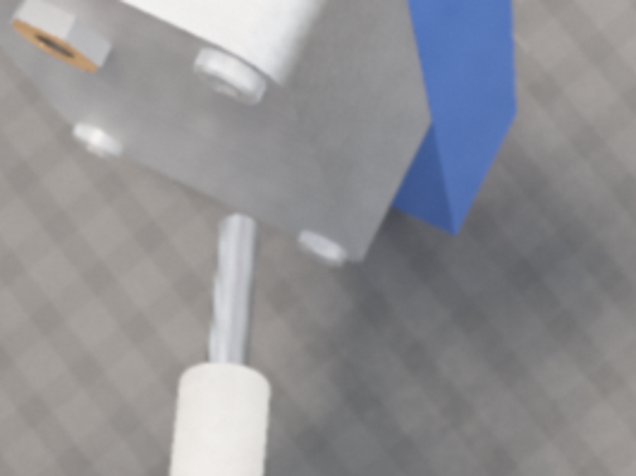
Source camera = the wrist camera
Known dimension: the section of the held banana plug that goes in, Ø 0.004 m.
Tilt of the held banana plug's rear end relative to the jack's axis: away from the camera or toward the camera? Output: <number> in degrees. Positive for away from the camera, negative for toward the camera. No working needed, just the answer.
-29.8
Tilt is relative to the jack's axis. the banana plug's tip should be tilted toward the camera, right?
yes
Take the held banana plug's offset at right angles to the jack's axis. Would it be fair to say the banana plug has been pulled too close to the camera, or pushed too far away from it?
pulled
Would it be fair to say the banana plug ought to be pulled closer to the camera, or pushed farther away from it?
pushed
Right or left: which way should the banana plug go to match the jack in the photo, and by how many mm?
Left, 23.5 mm
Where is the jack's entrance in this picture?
(54, 46)
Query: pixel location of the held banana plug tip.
(240, 223)
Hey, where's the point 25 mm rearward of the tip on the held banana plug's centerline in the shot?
(218, 453)
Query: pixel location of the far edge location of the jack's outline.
(54, 50)
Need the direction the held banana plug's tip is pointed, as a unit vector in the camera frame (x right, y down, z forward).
[0.03, -0.91, 0.42]
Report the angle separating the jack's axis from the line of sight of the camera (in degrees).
79.1°
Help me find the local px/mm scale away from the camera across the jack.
2.0
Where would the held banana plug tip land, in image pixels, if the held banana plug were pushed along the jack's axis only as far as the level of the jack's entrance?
(283, 136)
